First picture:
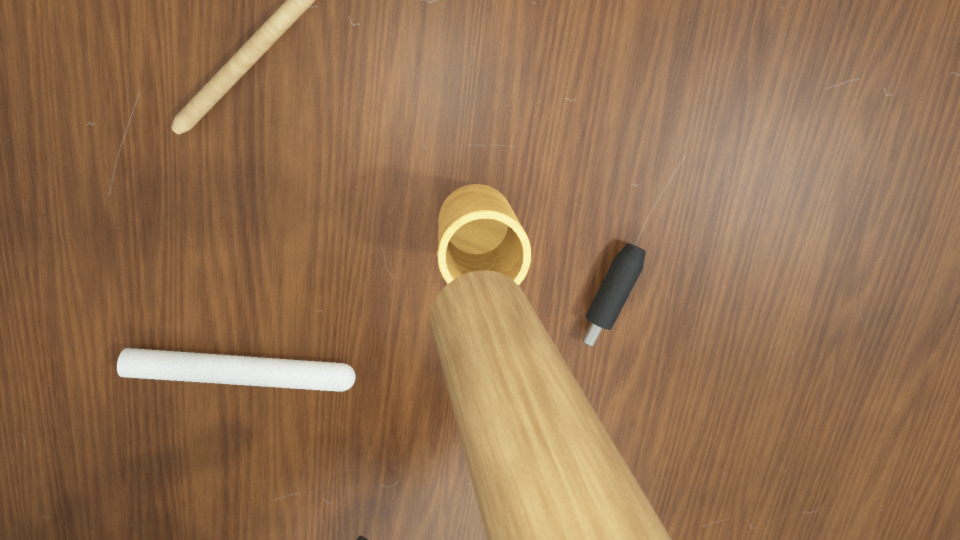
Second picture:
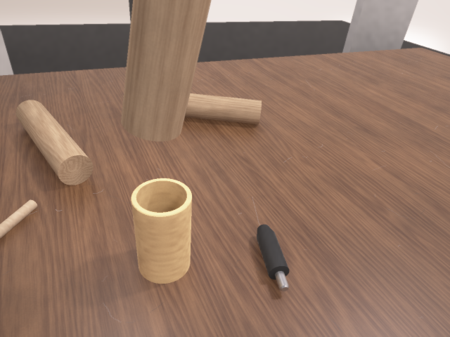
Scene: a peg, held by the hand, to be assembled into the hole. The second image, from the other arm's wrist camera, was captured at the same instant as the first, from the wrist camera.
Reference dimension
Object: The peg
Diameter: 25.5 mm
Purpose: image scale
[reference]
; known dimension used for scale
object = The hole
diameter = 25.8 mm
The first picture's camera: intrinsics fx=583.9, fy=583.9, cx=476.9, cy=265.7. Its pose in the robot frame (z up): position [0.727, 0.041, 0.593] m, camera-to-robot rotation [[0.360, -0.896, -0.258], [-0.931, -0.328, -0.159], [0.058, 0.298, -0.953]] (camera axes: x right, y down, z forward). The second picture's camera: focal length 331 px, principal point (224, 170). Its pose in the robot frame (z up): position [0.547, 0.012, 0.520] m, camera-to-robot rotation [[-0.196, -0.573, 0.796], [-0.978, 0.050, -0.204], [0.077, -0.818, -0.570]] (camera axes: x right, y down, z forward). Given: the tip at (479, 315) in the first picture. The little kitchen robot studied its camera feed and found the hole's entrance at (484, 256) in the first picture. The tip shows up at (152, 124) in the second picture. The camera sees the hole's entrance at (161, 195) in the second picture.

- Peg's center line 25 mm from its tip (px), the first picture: (502, 370)
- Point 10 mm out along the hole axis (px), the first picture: (487, 265)
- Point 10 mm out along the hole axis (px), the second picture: (161, 180)
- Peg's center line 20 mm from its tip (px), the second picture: (159, 81)
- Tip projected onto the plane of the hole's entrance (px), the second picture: (156, 201)
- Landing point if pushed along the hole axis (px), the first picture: (471, 265)

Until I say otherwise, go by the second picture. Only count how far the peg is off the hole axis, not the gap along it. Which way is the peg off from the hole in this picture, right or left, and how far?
Left, 3 mm

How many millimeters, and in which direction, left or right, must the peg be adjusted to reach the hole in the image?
3 mm, right

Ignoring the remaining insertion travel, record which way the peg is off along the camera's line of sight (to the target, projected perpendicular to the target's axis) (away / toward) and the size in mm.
Toward, 4 mm

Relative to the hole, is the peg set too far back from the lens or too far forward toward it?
Too far forward toward the lens, 4 mm.

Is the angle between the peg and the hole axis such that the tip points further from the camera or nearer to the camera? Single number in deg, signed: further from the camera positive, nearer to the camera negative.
4

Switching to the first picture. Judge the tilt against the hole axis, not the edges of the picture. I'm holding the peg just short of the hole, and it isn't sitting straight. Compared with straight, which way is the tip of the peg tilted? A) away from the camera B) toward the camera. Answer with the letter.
B

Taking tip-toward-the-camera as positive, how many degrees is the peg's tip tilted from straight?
9 degrees
